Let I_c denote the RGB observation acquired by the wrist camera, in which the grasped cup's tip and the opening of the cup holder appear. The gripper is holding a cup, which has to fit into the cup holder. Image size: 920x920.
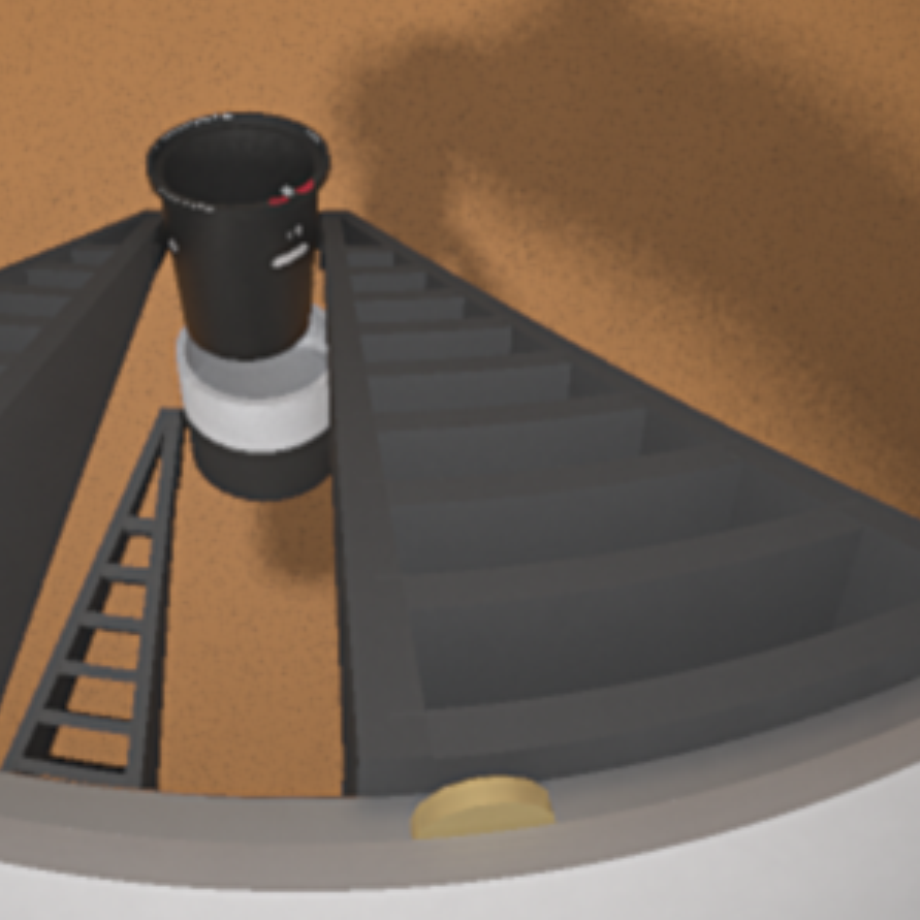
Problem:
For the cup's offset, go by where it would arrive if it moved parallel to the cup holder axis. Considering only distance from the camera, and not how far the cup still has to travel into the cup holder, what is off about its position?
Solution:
It is too close to the camera
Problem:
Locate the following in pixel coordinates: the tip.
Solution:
[247, 317]
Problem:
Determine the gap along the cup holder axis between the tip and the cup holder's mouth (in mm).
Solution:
26.7 mm
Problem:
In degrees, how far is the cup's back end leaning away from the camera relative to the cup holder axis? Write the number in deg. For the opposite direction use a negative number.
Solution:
0
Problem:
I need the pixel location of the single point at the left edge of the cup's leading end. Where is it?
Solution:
[184, 320]
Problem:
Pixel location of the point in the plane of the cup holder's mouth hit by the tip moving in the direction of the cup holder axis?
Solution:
[255, 417]
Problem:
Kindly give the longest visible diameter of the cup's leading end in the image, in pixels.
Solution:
127 px
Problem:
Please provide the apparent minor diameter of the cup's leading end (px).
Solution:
84 px
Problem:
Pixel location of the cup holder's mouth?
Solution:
[259, 345]
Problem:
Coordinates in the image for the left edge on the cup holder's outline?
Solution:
[184, 348]
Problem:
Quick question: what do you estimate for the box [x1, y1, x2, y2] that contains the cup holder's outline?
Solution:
[184, 297, 334, 399]
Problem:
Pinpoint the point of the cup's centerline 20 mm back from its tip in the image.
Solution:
[241, 227]
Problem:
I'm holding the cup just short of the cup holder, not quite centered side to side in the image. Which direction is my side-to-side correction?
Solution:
Rightward.
